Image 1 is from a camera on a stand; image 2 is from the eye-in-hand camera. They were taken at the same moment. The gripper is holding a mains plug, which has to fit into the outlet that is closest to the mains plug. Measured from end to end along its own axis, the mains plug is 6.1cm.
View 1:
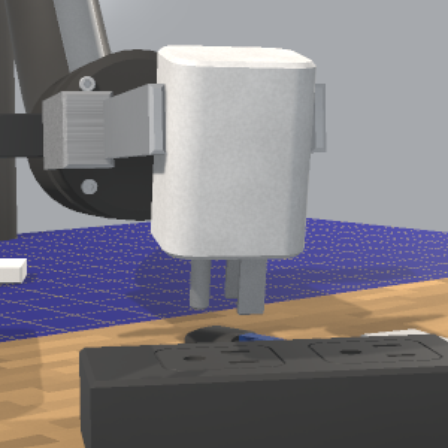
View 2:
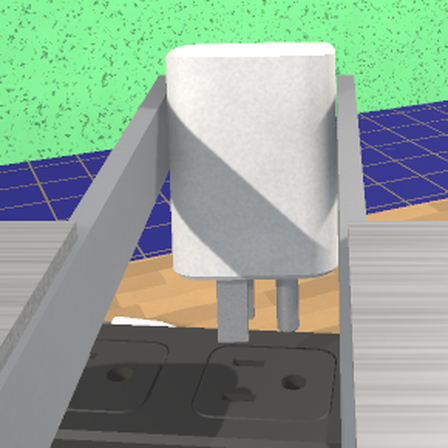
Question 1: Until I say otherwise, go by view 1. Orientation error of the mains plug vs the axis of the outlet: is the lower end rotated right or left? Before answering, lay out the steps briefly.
Lower end at (222, 306)
50 mm back along its center line: (233, 100)
If it were straight, that would be at (221, 97)
The difference has a component of 12.0 px right
At about 4.27 px/mm, that's 12.0 / 4.27 = 2.8 mm
Its upper end leans asin(2.8 / 50) = 3° that way, so its lower end points left
=> Left

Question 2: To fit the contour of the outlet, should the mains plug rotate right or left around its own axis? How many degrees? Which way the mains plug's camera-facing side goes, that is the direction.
4 degrees left

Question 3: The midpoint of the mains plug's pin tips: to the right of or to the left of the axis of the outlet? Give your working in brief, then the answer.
Lower end at (222, 306), outlet at (218, 357)
Gap along the axis ≈ 12.4 mm
Pushed straight in, it lands at (223, 357)
Its miss has a component of 4.6 px right
Scale that way ≈ 4.14 px/mm
Offset = 4.6 / 4.14 = 1.1 mm
=> Right

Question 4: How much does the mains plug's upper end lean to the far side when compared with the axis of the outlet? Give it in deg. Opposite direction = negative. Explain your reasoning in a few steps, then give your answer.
If it were straight, the mains plug would be seen about 81° from end-on
It's seen about 72° from end-on
Its upper end leans 81 - 72 = 9° to the near side, so its lower end points to the far side
=> -9
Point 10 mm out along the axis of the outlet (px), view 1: (218, 316)
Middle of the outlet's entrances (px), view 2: (266, 380)
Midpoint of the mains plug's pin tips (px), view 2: (260, 329)
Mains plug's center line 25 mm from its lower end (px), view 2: (257, 215)
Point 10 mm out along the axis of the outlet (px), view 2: (266, 339)
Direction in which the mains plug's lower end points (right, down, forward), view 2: [0.02, 1.00, 0.09]
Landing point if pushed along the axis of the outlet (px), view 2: (261, 380)
